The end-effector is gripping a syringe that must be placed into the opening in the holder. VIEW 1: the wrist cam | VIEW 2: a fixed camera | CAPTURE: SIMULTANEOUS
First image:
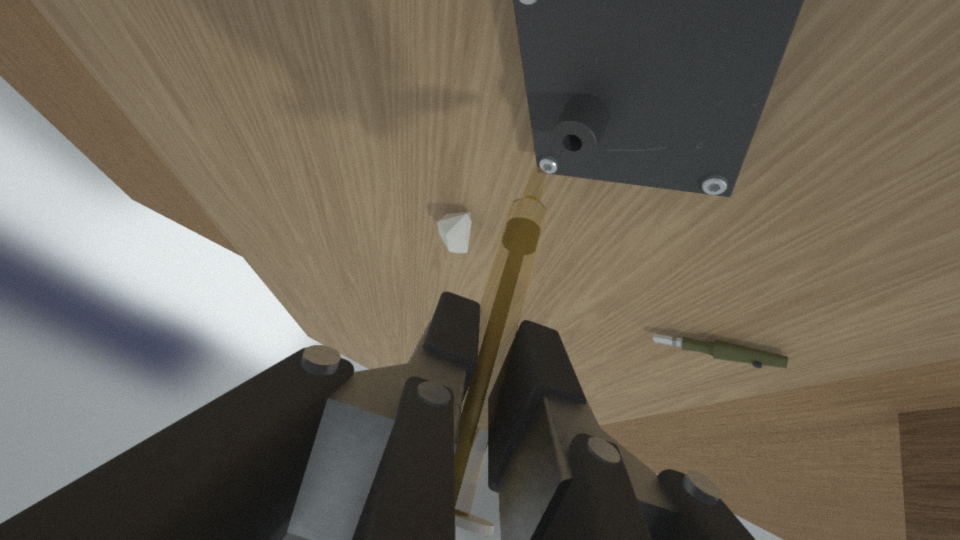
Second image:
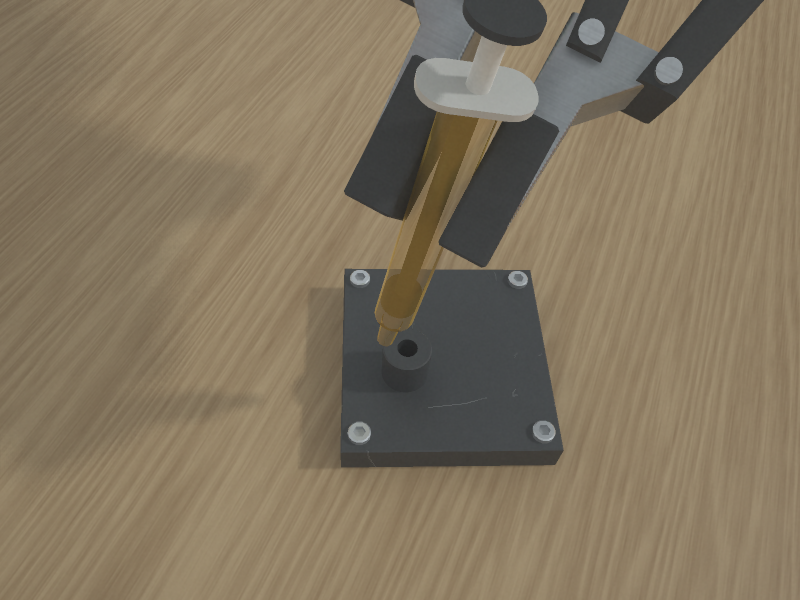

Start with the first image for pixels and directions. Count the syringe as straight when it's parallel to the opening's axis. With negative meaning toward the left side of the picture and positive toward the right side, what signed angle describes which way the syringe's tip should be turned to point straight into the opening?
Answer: +9°
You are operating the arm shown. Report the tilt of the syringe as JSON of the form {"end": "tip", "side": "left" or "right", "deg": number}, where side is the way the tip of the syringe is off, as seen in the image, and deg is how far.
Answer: {"end": "tip", "side": "left", "deg": 9}
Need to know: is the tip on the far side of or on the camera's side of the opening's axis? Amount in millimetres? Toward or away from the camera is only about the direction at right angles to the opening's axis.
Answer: 6 mm to the far side
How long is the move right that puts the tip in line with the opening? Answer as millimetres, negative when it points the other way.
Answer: 5
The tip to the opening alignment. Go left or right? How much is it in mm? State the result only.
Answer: 5 mm right
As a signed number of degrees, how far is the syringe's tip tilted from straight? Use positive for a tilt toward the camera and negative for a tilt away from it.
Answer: +2°
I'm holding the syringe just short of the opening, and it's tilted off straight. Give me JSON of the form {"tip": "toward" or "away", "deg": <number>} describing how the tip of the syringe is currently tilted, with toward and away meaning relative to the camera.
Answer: {"tip": "toward", "deg": 2}
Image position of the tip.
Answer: (539, 172)
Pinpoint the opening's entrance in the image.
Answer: (572, 143)
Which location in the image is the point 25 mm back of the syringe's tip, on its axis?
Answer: (520, 240)
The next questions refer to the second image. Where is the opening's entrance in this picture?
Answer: (407, 348)
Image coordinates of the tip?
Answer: (385, 338)
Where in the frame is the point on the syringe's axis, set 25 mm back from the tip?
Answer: (402, 293)
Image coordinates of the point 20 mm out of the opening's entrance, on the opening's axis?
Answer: (411, 309)
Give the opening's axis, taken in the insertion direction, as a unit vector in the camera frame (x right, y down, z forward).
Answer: [-0.05, 0.59, 0.81]
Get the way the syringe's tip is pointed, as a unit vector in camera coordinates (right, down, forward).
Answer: [-0.19, 0.50, 0.84]
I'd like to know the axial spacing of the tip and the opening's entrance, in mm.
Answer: 10
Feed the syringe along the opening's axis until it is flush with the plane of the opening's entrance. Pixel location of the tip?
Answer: (384, 358)
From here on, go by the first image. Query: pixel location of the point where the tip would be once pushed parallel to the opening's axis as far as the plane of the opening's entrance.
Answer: (551, 150)
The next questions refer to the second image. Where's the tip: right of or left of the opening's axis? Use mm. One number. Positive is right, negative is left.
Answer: -7
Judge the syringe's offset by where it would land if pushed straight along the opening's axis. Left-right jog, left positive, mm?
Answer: -7 mm
